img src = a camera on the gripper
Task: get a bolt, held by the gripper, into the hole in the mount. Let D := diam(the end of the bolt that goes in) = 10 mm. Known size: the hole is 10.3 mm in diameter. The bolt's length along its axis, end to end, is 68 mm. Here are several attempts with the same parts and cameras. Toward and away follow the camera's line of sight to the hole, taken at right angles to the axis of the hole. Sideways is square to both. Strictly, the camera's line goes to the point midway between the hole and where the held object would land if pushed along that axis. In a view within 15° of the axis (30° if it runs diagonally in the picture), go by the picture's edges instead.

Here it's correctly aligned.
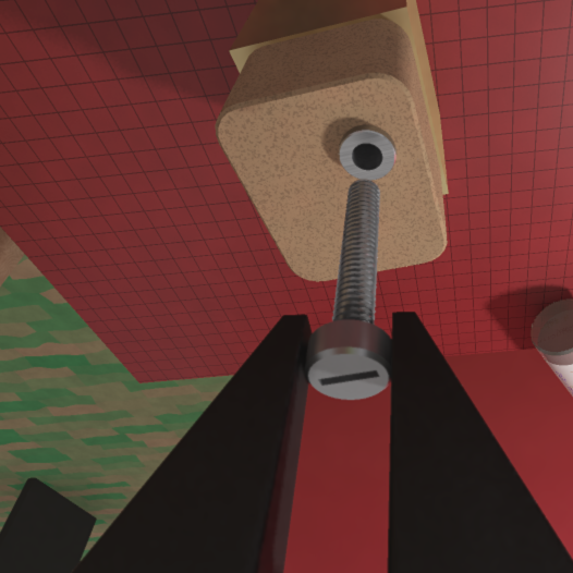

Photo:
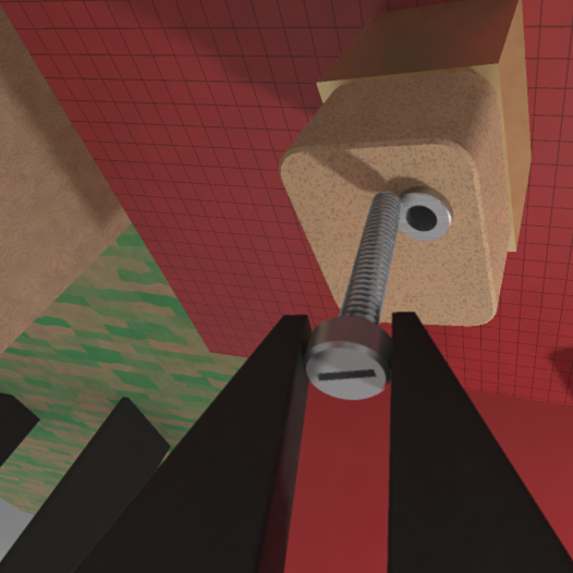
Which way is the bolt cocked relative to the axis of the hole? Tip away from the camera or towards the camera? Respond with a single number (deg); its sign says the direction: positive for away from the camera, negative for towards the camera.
7
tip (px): (387, 204)
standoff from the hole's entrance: 0.11 cm

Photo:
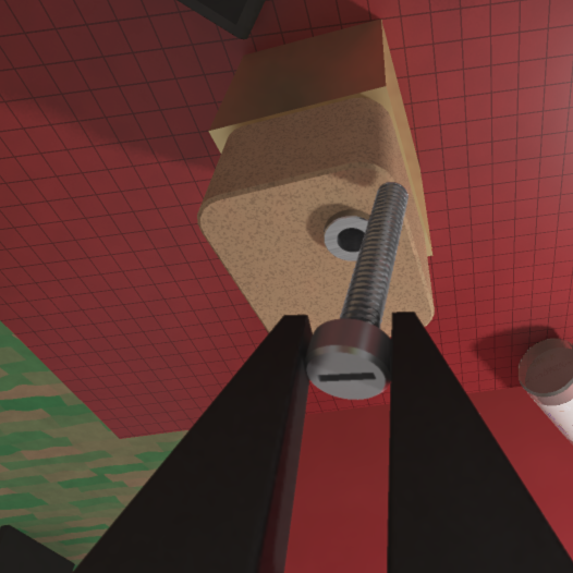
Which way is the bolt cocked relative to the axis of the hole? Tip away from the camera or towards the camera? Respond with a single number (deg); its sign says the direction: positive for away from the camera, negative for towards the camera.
-2
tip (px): (392, 194)
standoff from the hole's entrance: 0.15 cm

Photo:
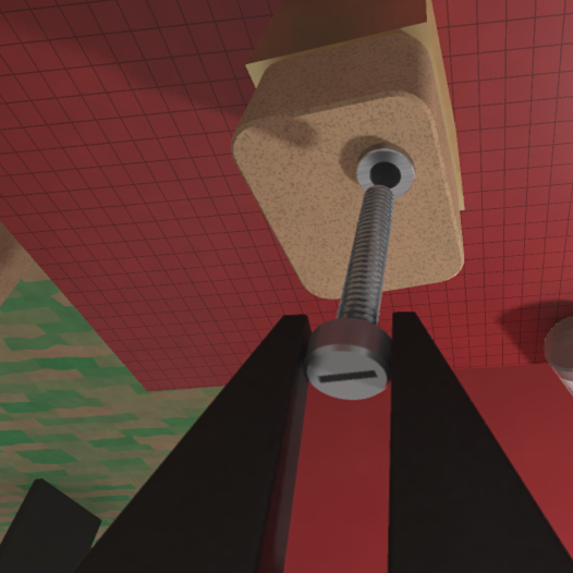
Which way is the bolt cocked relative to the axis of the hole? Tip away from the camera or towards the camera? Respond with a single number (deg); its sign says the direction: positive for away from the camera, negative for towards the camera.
1
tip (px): (379, 197)
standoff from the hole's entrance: 1.13 cm

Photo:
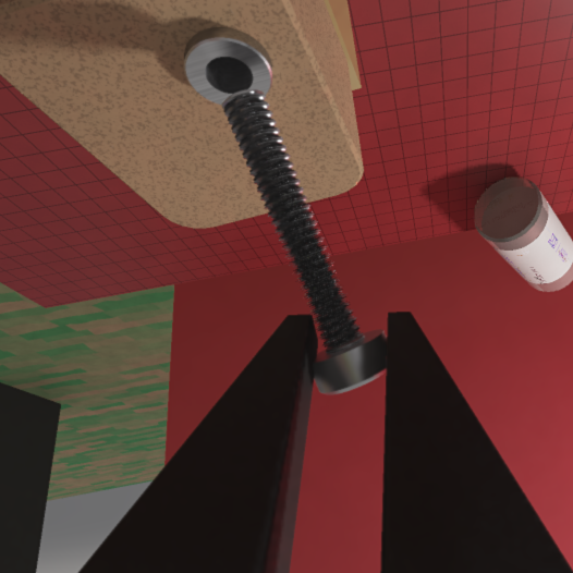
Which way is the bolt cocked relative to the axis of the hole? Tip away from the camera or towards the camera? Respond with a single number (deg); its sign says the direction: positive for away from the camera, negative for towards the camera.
-27
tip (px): (242, 98)
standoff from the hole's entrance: 0.84 cm

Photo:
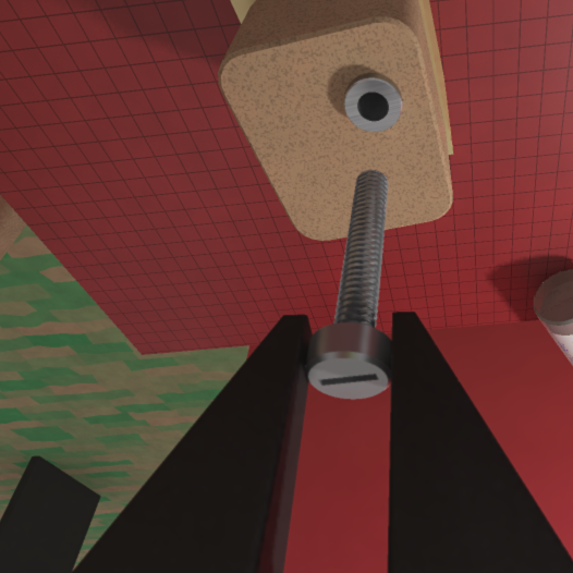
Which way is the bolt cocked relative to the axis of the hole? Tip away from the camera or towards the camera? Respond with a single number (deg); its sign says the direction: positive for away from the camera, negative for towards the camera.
-2
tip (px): (372, 182)
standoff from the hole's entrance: 2.89 cm

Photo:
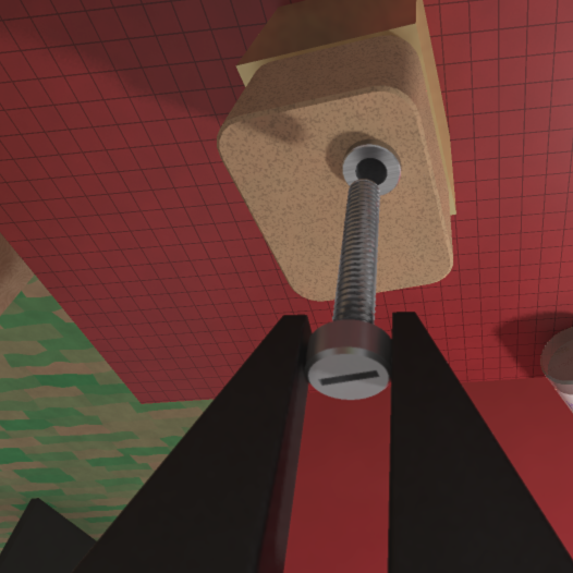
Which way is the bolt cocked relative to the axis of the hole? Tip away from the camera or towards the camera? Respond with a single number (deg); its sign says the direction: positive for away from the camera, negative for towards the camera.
-3
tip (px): (364, 191)
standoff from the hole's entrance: 1.14 cm

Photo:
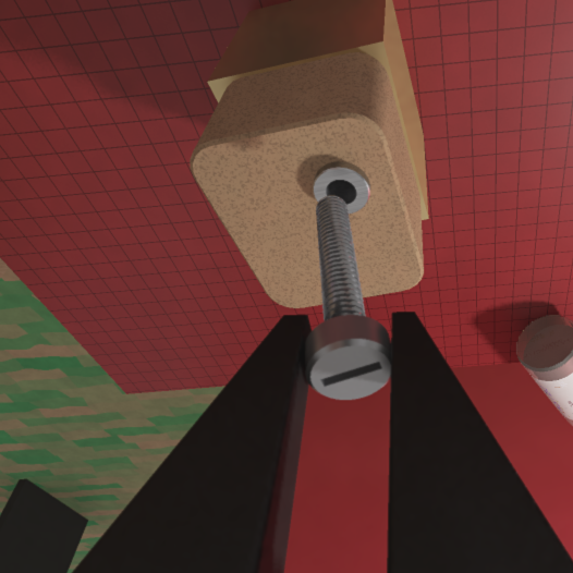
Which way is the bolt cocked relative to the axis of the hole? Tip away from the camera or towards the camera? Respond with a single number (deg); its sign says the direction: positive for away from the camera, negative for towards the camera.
8
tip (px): (331, 208)
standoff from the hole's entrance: 1.40 cm
